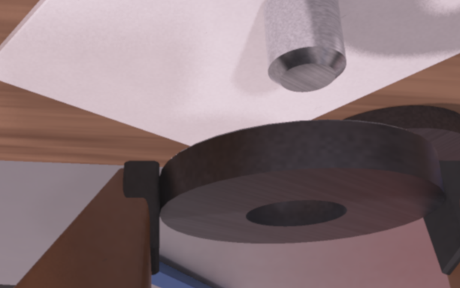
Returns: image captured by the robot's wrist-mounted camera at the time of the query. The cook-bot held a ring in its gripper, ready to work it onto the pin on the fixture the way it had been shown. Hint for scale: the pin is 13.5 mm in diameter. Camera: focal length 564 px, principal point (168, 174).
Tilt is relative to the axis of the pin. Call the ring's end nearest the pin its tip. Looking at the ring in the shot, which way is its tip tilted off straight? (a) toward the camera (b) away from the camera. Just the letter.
a

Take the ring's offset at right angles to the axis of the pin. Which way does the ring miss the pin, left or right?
left

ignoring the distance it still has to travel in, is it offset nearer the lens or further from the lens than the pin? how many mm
further from the lens, 1 mm
